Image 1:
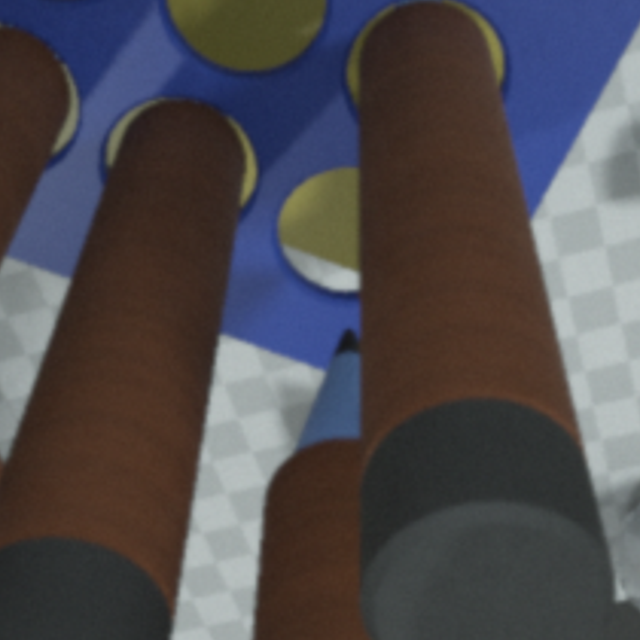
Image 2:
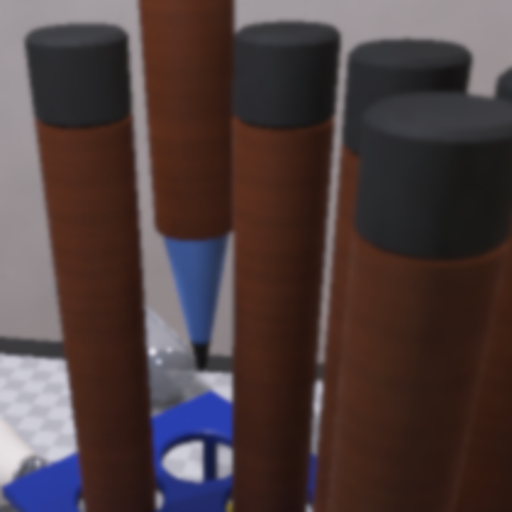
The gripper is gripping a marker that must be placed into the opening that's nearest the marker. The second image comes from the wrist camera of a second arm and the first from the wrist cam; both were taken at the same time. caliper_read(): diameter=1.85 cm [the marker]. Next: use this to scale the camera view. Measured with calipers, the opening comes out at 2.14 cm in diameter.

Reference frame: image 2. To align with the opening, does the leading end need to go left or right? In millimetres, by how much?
Left, 1 mm
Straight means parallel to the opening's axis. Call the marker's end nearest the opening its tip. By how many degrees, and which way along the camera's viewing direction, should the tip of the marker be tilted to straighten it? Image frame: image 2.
2° toward the camera
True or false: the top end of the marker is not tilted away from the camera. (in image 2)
True
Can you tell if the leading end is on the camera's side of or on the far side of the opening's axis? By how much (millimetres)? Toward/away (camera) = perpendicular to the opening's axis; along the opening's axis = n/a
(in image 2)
Far side, 1 mm
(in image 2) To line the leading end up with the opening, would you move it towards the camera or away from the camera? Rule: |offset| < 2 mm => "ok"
ok
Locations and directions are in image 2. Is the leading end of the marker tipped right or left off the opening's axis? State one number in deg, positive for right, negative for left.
+1
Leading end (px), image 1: (349, 334)
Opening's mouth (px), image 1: (350, 238)
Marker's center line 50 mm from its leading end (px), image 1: (349, 577)
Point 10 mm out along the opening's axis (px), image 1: (349, 271)
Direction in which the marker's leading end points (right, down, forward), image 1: [0.00, -0.56, 0.83]
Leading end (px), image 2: (202, 370)
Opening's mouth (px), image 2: (201, 454)
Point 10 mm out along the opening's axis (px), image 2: (200, 423)
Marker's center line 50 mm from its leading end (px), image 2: (193, 172)
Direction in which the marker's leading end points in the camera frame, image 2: [0.04, 0.81, 0.58]
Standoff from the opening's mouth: 25 mm
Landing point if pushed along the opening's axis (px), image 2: (203, 451)
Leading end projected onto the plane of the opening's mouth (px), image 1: (349, 245)
